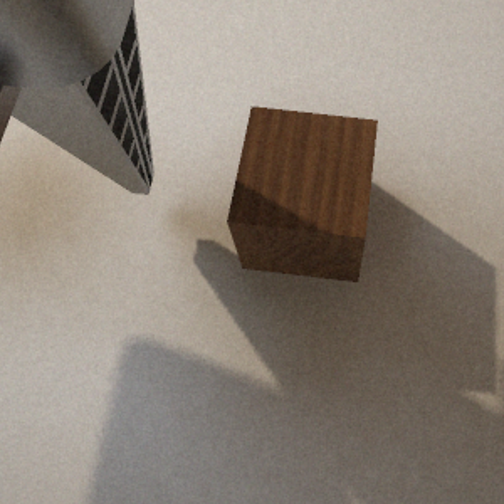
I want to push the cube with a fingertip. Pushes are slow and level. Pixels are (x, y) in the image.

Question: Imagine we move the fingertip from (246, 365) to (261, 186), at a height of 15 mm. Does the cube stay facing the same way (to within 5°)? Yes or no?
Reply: No
